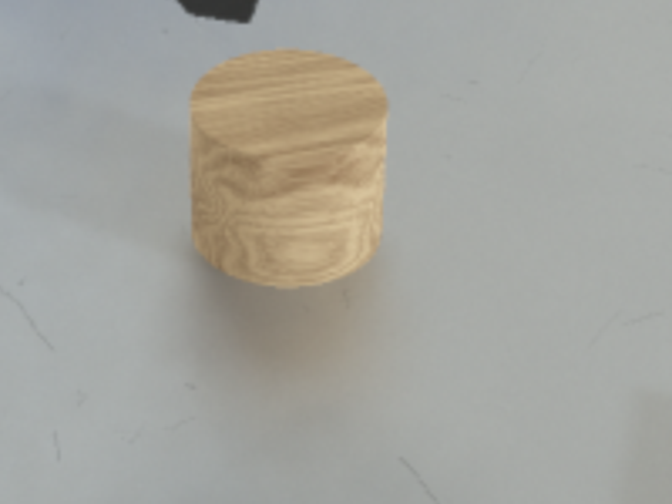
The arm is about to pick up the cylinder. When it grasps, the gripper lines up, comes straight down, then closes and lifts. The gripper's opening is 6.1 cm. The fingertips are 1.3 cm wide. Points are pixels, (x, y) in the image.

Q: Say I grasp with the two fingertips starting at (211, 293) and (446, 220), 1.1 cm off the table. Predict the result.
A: It slips out as the fingers close.
